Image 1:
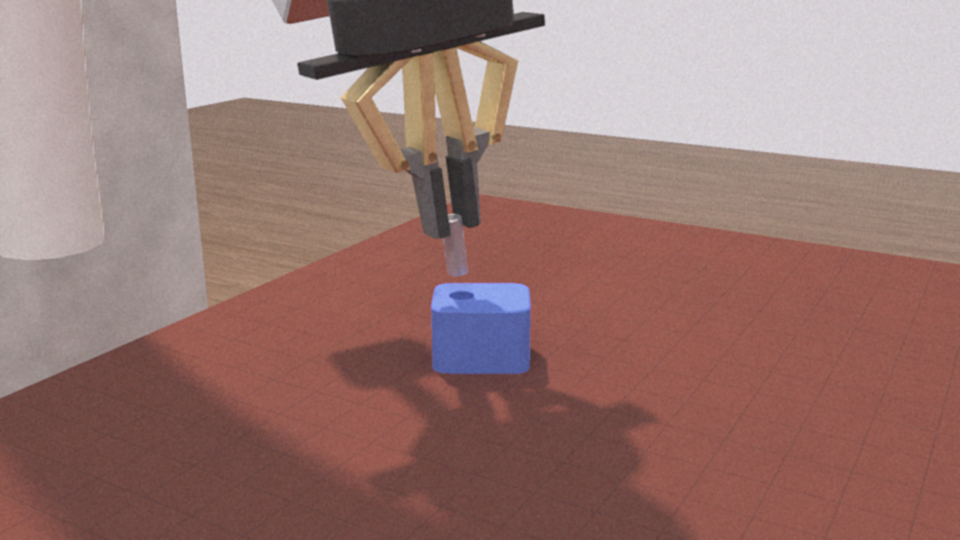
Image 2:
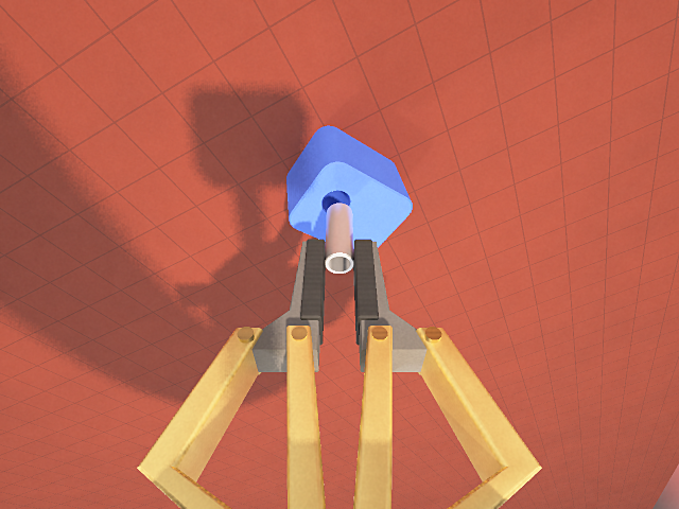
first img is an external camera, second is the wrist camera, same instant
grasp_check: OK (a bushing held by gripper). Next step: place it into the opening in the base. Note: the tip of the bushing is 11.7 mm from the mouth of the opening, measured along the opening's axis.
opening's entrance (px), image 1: [461, 295]
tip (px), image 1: [457, 271]
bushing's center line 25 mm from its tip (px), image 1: [451, 226]
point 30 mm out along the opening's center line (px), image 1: [461, 239]
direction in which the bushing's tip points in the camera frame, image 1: [0.11, 0.91, 0.40]
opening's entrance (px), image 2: [336, 203]
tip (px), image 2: [339, 213]
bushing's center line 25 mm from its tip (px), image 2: [339, 255]
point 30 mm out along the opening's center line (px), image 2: [346, 248]
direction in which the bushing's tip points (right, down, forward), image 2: [0.00, -0.70, 0.72]
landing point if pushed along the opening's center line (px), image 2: [335, 197]
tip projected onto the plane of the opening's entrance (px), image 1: [458, 293]
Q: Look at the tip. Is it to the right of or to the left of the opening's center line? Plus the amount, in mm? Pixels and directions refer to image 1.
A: left, 1.8 mm
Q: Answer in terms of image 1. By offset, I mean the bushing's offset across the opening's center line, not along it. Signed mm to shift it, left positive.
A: -1.8 mm
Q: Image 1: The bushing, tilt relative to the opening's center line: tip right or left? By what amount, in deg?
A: right, 6°
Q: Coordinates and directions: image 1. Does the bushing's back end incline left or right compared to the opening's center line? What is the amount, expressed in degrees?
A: left, 6°
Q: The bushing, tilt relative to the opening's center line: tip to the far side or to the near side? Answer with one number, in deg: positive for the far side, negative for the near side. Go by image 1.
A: 4
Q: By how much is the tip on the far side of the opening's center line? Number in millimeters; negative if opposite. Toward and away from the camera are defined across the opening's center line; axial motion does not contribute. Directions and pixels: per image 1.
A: 2.6
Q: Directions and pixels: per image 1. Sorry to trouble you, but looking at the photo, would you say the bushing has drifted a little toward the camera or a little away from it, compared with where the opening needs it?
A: away
